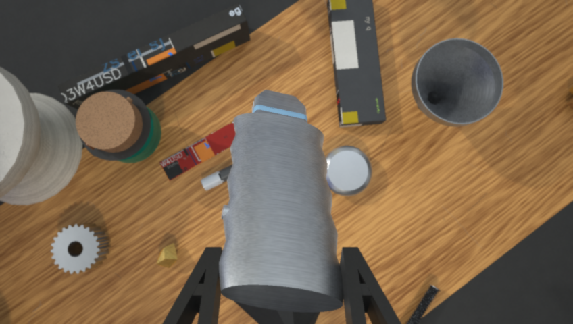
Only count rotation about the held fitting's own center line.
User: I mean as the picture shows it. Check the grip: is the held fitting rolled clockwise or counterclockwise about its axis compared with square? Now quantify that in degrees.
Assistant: Clockwise, 16 degrees
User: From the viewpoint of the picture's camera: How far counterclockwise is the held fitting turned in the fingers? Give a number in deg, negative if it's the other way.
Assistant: -16
